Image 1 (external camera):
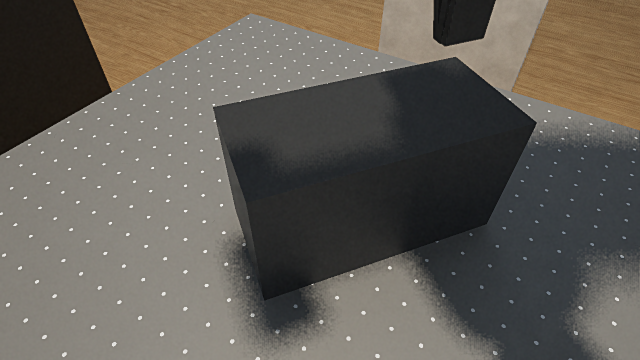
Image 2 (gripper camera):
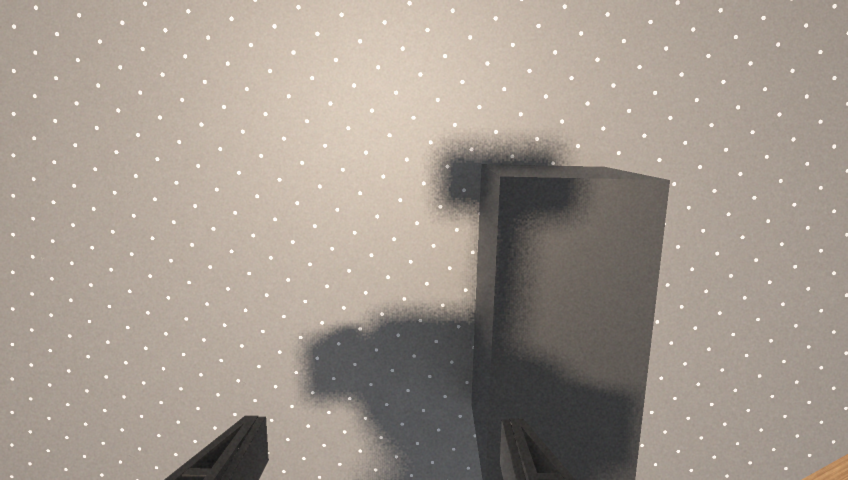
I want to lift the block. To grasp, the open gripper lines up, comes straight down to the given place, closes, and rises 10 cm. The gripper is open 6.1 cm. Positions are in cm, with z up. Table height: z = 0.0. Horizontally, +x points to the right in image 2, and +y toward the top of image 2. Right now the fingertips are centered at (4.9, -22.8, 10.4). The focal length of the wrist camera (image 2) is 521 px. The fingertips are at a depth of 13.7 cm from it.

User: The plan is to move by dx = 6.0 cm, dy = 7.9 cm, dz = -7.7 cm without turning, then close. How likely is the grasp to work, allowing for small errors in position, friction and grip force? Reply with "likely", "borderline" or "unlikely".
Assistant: unlikely

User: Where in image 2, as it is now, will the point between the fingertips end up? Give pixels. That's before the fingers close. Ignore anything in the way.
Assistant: (558, 131)

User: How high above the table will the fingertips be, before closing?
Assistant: 2.7 cm
